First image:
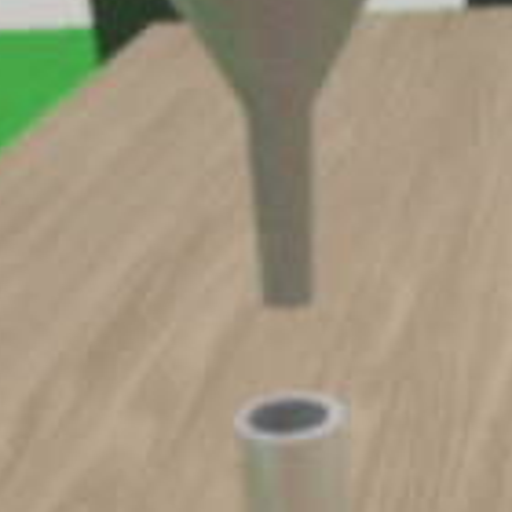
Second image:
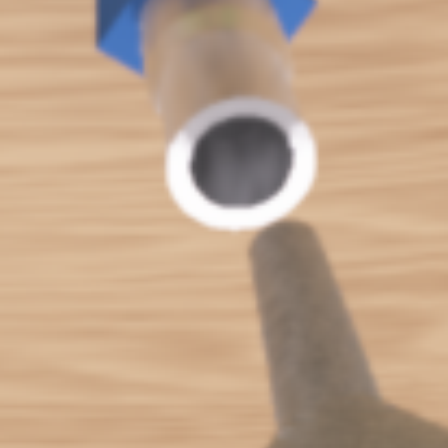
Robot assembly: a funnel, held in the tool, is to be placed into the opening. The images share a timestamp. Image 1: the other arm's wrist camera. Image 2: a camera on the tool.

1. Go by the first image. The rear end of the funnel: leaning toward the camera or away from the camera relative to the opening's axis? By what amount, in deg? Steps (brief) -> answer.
If it were straight, the funnel would be seen about 69° from end-on
It's seen about 70° from end-on
Its rear end leans 70 - 69 = 1° away from the camera, so its tip points toward the camera
Final answer: 1 degree away
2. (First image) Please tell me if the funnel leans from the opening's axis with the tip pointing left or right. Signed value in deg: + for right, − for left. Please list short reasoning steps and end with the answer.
Tip at x=287, y=300
30 mm back along its center line: x=278, y=111
If it were straight, that would be at x=270, y=112
The difference has a component of 8.3 px right
At about 6.53 px/mm, that's 8.3 / 6.53 = 1.3 mm
Its rear end leans asin(1.3 / 30) = 2° that way, so its tip points left
Final answer: -2
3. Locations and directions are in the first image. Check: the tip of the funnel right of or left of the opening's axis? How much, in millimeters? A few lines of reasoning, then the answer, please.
Tip at x=287, y=300, opening at x=288, y=416
Gap along the axis ≈ 19.5 mm
Pushed straight in, it lands at x=297, y=409
Its miss has a component of 9.8 px right
Scale that way ≈ 5.87 px/mm
Offset = 9.8 / 5.87 = 1.7 mm
Final answer: 1.7 mm right
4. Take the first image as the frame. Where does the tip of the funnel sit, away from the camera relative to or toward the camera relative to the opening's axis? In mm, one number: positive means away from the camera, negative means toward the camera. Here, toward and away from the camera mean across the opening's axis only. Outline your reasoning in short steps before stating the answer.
The first image: tip at x=287, y=300, opening at x=288, y=416
The second image: tip at x=284, y=250, opening at x=241, y=164
Let g be the gap along the axis, d the offset away from the first image's camera, and s the offset to the right in the first image
s ≈ 1.7 mm
In the first image it looks 18.7 mm out along the axis: 0.91 g + 0.42 d = 18.7
In the second image it looks 2.5 mm across the axis (right is positive): 1.0 d + 0.02 s = 2.5
Solving: g = 19.4 mm, d = 2.5 mm
Final answer: 2.5
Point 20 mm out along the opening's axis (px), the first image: x=277, y=303
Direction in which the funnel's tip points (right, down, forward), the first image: [0.04, 0.84, 0.55]
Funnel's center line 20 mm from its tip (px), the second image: x=315, y=361
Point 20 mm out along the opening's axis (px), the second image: x=261, y=246
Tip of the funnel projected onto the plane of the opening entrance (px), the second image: x=263, y=170
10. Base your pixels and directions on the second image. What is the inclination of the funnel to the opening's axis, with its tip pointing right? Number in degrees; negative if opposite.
-1
